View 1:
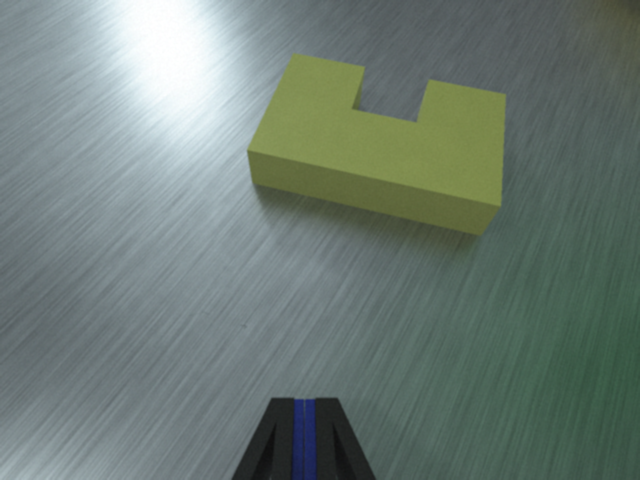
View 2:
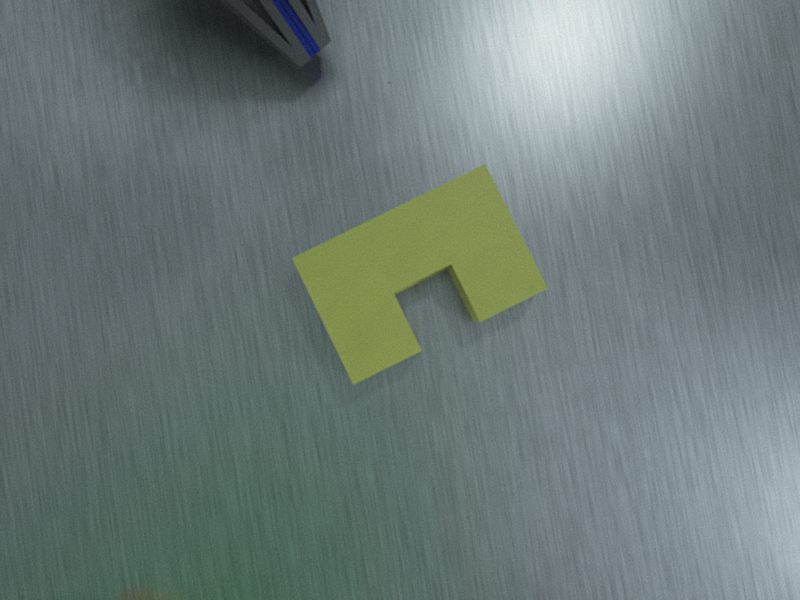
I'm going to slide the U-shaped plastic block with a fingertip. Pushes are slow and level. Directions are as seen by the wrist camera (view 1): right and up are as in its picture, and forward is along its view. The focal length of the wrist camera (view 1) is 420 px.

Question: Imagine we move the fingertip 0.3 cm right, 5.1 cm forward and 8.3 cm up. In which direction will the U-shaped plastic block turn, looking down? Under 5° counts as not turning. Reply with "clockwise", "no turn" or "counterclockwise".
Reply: clockwise
